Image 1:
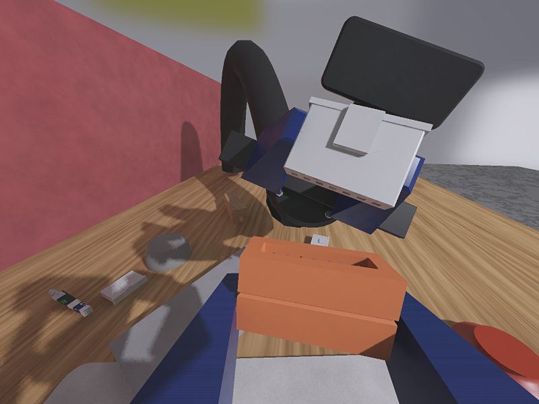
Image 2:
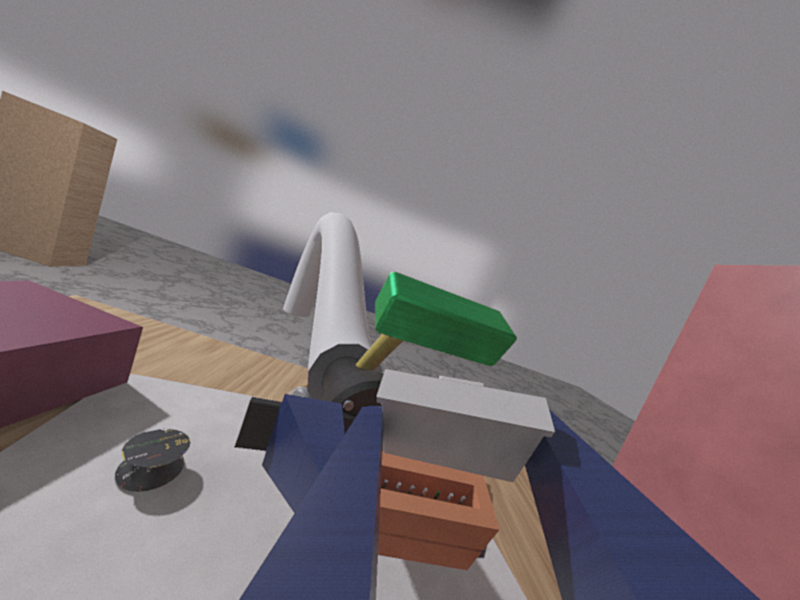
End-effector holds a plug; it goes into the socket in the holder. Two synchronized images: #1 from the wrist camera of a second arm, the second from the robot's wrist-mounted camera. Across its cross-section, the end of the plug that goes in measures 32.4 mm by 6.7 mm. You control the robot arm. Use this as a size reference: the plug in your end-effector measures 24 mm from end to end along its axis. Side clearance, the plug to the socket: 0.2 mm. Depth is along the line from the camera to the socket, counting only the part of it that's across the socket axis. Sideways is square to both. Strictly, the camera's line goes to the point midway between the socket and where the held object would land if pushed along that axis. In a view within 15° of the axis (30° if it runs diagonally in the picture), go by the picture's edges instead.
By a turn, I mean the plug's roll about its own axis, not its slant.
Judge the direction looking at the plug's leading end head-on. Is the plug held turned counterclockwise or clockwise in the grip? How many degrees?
Counterclockwise, 12°

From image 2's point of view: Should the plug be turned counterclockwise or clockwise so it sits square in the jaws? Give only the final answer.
Counterclockwise

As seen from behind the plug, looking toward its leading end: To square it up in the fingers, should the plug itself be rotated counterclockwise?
Yes
